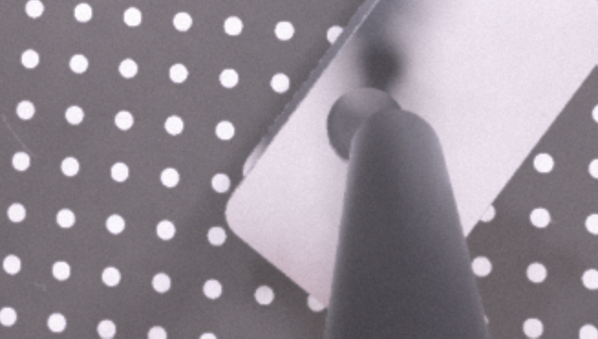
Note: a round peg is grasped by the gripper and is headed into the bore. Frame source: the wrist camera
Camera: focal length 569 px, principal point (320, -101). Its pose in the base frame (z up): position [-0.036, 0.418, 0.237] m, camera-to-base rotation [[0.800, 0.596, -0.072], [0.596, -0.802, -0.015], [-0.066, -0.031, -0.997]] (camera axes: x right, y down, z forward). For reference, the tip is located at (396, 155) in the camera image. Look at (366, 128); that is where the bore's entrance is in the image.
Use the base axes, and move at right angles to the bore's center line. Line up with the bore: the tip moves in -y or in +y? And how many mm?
12.2 mm -y

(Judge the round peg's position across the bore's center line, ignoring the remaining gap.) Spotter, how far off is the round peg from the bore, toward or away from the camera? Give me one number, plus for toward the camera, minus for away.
+9.0 mm

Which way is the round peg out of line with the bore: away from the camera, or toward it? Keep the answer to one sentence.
It is out of line toward the camera.

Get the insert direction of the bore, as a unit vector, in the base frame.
[0.00, 0.00, -1.00]

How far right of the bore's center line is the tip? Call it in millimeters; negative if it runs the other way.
8.2

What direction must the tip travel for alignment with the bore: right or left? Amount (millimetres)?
8.2 mm left

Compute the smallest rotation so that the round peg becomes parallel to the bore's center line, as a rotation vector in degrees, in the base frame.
[-2, 2, 0]

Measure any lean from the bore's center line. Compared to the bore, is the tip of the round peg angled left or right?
Right.

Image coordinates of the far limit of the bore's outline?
(370, 169)

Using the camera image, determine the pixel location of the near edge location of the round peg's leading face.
(391, 108)

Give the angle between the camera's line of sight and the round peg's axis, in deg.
22

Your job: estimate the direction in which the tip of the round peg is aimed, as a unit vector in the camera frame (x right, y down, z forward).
[0.11, 0.03, 0.99]

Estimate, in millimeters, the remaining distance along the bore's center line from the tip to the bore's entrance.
45.5 mm

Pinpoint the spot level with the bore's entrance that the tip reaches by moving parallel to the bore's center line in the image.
(387, 100)

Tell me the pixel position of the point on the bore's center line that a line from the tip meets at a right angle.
(369, 191)
